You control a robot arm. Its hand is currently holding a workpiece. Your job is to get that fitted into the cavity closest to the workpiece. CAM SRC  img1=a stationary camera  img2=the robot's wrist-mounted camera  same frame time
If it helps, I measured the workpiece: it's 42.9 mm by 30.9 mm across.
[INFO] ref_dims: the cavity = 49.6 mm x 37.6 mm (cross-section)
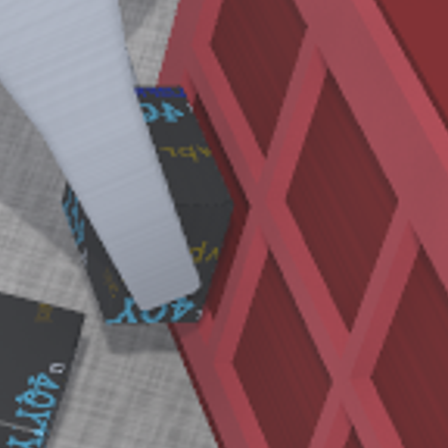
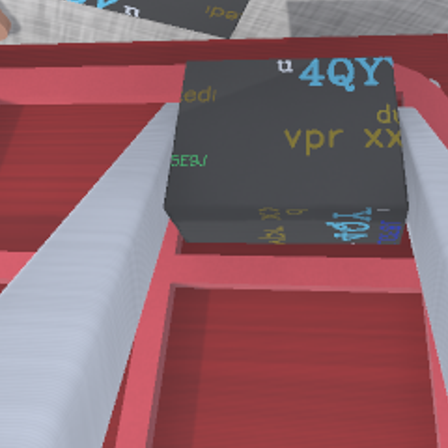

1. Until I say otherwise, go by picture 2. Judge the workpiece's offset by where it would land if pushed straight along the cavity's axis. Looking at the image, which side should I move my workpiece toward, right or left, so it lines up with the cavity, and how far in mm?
Right, 1.1 mm
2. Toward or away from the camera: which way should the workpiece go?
Away from the camera
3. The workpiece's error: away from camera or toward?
Toward the camera.
